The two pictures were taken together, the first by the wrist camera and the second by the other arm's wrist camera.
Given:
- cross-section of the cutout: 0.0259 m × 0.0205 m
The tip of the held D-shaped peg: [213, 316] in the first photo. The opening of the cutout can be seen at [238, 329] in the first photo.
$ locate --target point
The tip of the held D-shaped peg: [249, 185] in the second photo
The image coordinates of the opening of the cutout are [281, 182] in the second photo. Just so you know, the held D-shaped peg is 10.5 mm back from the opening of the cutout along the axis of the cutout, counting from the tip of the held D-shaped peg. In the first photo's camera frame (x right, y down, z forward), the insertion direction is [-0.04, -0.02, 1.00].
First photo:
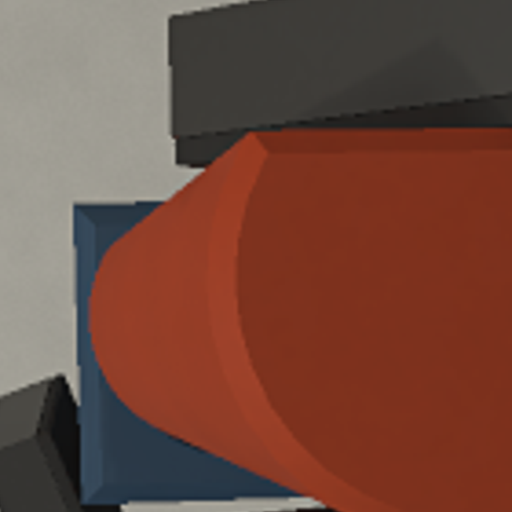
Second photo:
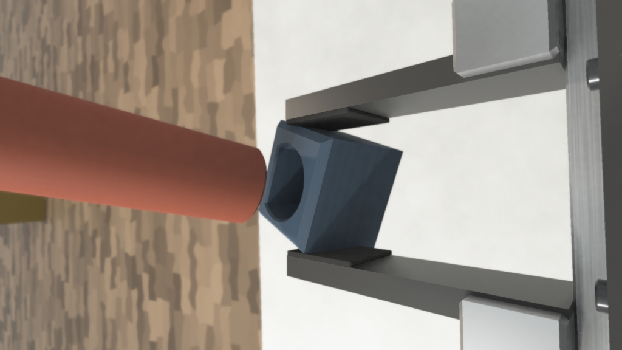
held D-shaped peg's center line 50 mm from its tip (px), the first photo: [284, 305]
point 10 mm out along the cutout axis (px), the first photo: [239, 334]
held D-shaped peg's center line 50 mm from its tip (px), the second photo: [69, 148]
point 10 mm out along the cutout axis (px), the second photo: [255, 180]
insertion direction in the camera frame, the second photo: [0.80, 0.08, 0.59]
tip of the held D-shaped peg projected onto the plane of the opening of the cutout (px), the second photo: [277, 187]
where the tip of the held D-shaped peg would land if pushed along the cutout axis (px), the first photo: [214, 310]

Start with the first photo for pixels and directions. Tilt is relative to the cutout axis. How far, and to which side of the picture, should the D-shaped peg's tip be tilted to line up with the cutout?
6° to the right

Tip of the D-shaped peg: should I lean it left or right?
Right.

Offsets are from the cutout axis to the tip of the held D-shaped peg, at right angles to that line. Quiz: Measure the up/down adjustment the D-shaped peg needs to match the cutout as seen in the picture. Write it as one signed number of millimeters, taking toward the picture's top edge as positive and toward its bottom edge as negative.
-2.0 mm

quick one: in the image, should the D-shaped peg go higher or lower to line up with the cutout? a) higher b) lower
b

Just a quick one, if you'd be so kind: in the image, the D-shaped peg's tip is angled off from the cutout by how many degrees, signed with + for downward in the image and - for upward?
+4°

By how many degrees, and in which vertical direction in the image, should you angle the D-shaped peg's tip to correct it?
4° up
